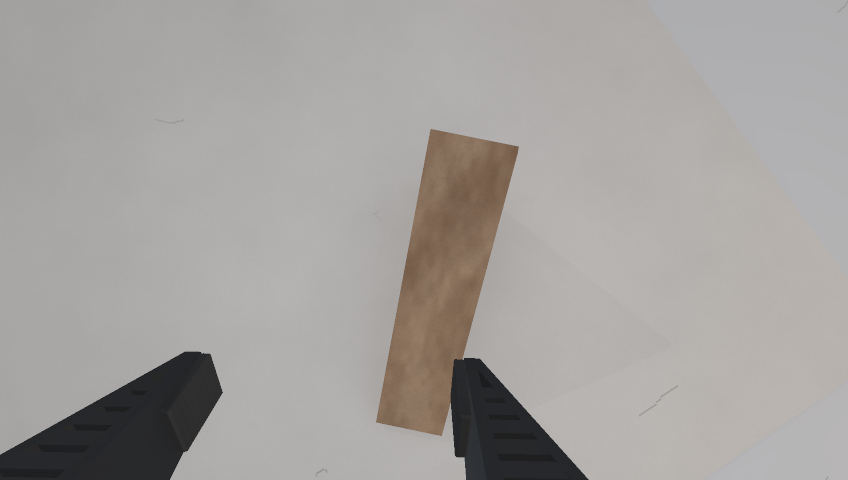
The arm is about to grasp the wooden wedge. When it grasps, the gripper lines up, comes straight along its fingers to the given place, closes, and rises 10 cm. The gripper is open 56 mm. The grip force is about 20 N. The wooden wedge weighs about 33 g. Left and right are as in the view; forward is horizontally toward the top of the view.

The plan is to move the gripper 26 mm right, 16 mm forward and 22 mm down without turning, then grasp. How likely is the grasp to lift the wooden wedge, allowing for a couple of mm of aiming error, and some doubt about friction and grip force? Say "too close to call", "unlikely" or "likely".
too close to call

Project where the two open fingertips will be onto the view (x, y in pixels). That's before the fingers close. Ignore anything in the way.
[346, 302] and [527, 307]

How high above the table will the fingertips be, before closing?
25 mm
